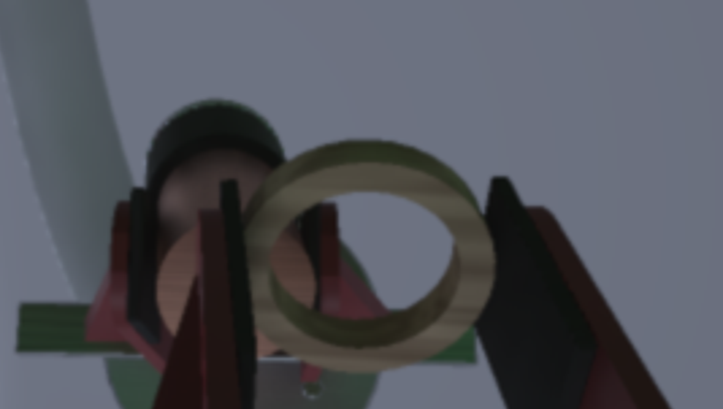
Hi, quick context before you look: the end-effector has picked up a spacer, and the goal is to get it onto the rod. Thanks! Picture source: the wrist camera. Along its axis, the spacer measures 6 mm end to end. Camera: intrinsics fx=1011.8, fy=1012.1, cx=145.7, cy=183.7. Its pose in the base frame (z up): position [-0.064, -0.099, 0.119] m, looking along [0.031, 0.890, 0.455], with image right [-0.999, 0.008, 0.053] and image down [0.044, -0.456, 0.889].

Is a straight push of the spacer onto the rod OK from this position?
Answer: No. Swing the spacer's rear end 9° to the right and 10° toward the viewer, pivoting on its leading end. Shift the spacer 17.2 mm to the left and 6.1 mm away from the viewer. Then guide it straight on.
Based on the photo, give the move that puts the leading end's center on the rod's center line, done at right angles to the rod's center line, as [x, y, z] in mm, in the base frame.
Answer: [14.8, -1.8, 10.4]
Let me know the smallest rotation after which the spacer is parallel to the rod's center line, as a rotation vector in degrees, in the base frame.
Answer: [12, 1, -6]
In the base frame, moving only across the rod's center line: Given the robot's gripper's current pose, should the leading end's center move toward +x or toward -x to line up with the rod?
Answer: +x
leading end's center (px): [359, 246]
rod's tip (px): [235, 290]
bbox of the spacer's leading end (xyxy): [238, 138, 485, 342]
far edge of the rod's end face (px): [258, 358]
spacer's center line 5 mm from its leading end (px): [362, 268]
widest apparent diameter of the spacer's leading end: 248 px
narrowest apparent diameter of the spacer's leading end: 203 px
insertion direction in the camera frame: [0.02, -0.30, 0.95]
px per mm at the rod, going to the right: 7.2
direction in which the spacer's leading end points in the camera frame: [0.11, -0.50, 0.86]
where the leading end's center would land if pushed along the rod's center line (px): [343, 214]
